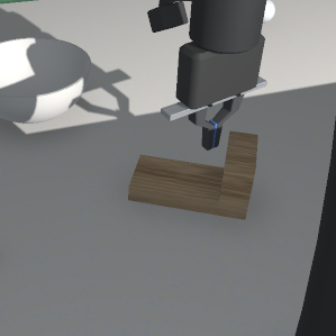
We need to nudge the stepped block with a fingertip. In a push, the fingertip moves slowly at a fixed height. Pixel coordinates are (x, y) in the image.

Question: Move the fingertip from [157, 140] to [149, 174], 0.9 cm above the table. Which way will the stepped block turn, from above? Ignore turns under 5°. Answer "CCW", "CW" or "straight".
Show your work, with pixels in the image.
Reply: In the image, it goes mostly down.
The center of mass is at [208, 179]. Projected to the push's height, it's at [207, 188].
The push's line passes left of the center of mass.
Pushing down, left of the center of mass, turns it counterclockwise.
Answer: CCW
